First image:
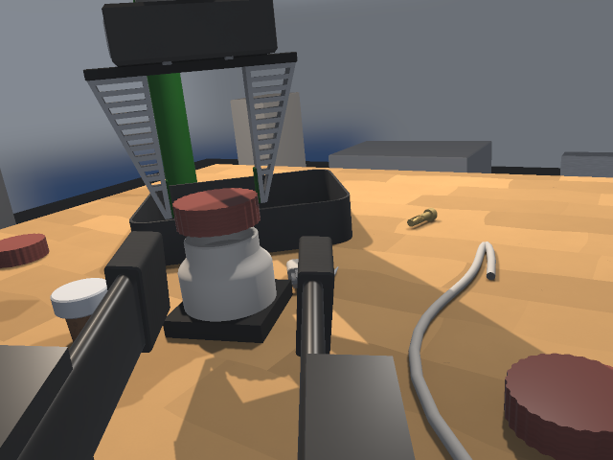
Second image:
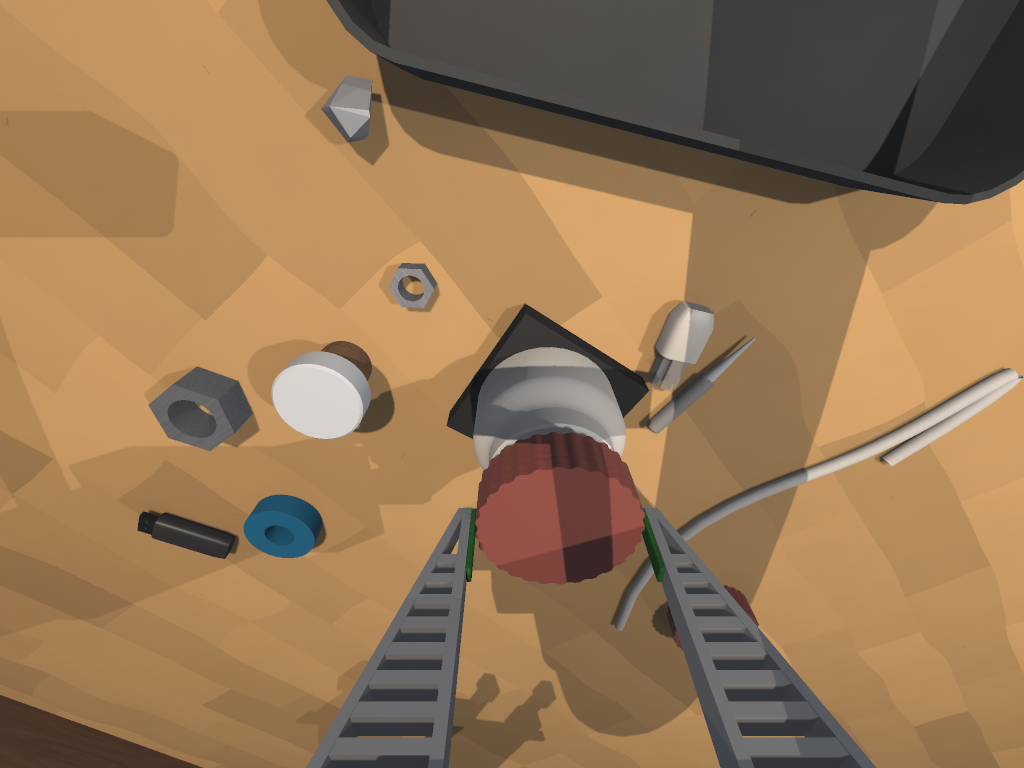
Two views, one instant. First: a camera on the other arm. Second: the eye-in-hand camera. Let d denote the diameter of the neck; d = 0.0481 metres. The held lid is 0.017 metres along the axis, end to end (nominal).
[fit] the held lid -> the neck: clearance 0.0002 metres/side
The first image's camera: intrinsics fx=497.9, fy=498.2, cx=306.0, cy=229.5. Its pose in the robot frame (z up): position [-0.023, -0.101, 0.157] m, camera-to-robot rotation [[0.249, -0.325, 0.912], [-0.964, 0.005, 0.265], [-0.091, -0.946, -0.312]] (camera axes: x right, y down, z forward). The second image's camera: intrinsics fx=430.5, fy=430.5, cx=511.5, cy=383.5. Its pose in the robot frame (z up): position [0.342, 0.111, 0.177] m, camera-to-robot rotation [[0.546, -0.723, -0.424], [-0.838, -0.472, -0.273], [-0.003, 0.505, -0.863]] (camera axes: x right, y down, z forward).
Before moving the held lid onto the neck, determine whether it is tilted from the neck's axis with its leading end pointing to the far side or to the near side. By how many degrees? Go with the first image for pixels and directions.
Far side, 0.1°
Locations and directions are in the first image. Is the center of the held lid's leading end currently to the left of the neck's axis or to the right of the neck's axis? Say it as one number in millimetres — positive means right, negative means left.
0
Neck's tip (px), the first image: (220, 234)
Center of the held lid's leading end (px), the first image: (219, 223)
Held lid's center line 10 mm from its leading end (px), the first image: (216, 208)
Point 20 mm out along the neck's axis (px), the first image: (216, 205)
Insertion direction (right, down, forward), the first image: [0.09, 0.95, 0.31]
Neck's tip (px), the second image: (553, 478)
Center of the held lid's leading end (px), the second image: (555, 493)
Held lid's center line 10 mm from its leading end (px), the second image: (557, 515)
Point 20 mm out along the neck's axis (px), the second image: (558, 520)
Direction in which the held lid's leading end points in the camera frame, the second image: [0.00, -0.51, 0.86]
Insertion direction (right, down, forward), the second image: [0.00, -0.50, 0.86]
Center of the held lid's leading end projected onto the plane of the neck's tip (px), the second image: (553, 478)
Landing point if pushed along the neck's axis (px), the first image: (220, 234)
